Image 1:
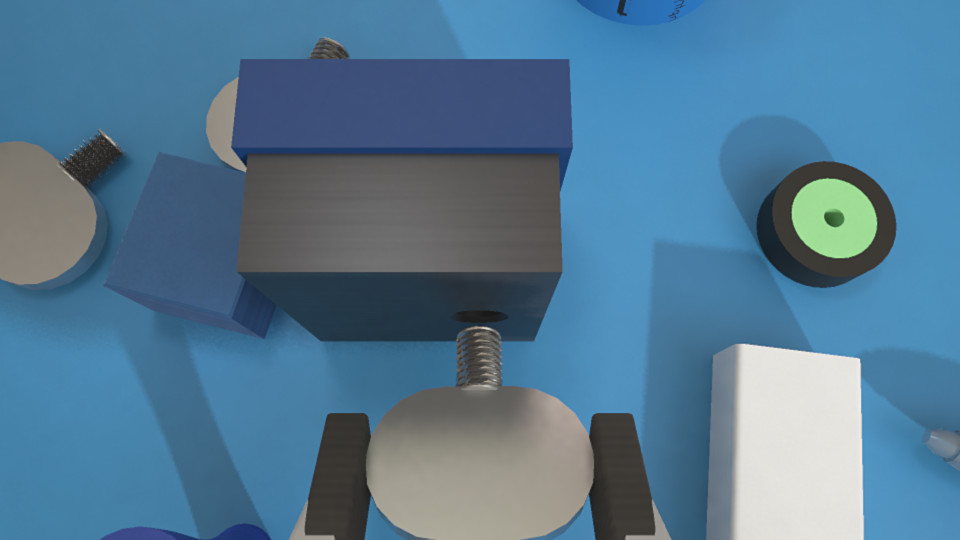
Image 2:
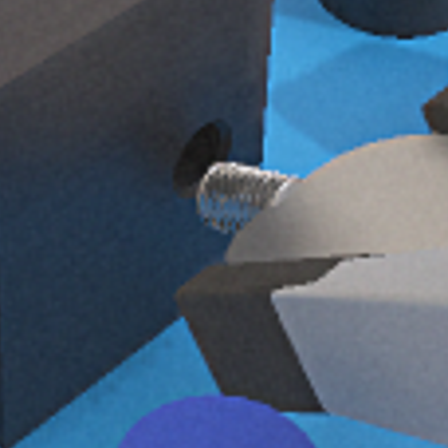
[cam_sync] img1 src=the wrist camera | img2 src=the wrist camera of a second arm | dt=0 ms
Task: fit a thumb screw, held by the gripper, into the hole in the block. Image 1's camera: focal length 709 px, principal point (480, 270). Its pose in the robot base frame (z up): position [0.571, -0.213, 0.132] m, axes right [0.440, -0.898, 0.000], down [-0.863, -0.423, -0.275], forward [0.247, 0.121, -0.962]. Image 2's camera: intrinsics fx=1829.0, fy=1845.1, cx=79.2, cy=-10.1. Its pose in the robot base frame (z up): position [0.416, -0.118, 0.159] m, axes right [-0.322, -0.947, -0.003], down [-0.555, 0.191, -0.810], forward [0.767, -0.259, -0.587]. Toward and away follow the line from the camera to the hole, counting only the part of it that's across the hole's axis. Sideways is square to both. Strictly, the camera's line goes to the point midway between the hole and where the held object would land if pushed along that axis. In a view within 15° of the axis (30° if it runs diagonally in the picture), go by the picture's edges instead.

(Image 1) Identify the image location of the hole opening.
(478, 316)
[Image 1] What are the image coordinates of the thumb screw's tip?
(478, 336)
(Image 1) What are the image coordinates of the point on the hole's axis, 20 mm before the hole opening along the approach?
(478, 411)
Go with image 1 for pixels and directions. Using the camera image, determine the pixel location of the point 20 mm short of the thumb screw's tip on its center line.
(479, 421)
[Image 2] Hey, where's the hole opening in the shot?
(203, 159)
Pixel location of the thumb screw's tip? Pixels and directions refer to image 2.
(219, 194)
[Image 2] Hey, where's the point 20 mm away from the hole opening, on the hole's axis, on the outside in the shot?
(310, 227)
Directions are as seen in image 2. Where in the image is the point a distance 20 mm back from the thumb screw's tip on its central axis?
(324, 220)
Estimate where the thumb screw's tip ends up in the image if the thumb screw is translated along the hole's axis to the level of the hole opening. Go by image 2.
(201, 183)
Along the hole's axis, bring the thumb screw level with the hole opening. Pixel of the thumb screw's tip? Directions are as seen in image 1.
(478, 321)
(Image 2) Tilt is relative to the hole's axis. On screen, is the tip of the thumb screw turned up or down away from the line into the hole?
down
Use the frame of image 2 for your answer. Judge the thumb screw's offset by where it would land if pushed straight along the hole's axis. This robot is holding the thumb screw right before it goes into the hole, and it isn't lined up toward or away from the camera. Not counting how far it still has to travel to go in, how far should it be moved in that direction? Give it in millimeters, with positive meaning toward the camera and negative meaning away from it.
+3 mm
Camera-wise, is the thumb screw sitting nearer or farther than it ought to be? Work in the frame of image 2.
farther
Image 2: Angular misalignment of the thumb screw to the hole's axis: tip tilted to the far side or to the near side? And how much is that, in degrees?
15.9° to the far side
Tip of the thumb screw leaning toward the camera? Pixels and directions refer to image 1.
No
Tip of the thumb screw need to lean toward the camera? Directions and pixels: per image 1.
Yes
